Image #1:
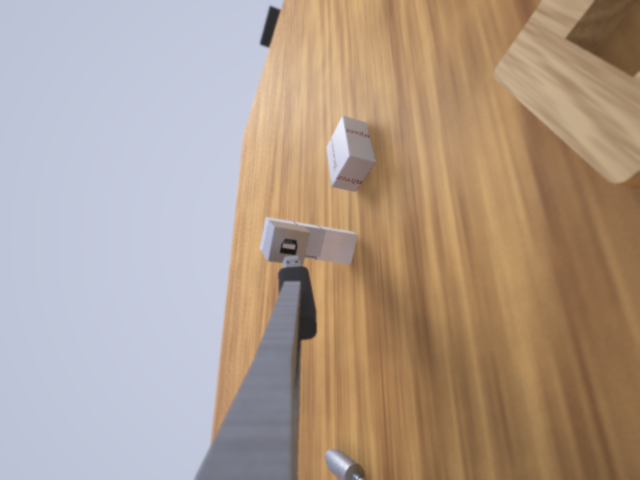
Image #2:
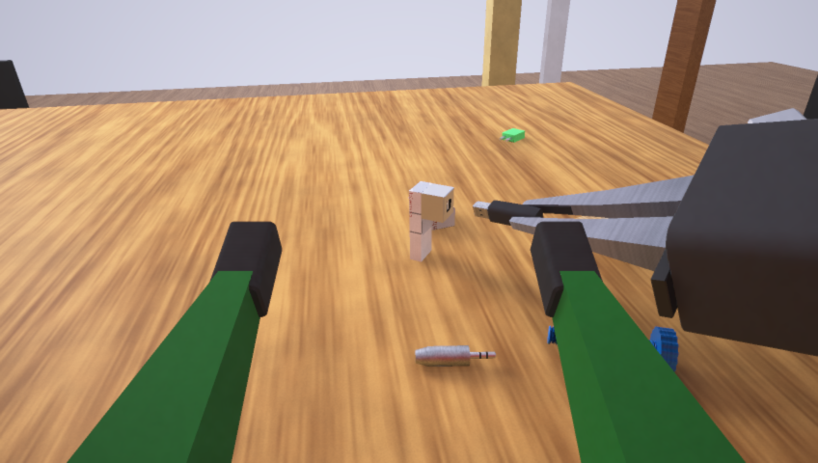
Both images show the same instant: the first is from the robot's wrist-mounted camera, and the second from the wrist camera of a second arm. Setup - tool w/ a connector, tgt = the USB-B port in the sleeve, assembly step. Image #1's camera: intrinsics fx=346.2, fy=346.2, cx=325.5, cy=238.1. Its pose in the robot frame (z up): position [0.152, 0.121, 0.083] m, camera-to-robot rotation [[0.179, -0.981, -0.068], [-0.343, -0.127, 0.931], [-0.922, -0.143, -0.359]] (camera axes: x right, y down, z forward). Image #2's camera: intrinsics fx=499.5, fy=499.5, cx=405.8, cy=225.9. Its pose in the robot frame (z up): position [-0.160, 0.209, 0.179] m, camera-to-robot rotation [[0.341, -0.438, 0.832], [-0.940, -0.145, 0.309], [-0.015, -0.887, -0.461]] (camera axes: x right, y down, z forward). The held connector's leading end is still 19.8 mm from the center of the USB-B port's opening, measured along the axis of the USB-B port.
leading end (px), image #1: (291, 262)
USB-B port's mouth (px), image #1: (289, 246)
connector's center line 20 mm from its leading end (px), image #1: (294, 288)
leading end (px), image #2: (476, 207)
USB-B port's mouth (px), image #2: (449, 205)
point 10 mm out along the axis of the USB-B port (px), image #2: (463, 207)
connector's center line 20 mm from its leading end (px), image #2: (503, 212)
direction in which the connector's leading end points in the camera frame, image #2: [-0.76, -0.18, 0.63]
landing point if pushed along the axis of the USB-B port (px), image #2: (447, 202)
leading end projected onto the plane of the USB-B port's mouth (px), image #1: (282, 250)

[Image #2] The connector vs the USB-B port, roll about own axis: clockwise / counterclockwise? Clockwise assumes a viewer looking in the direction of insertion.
counterclockwise

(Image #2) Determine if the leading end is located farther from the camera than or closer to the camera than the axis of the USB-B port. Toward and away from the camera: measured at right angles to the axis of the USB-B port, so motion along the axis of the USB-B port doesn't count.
closer

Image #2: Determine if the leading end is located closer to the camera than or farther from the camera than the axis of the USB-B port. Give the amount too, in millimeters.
4 mm closer

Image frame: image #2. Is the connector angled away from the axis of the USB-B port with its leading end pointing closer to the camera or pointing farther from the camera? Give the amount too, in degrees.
15.3° farther

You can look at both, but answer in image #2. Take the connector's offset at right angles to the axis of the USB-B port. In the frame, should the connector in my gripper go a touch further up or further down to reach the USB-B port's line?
down

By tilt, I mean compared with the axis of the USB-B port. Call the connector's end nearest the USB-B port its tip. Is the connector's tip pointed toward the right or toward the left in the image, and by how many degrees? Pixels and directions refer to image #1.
Toward the right, 9.8°

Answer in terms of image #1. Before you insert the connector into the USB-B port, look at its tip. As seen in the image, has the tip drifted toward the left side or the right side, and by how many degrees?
The right side, 9.8 degrees
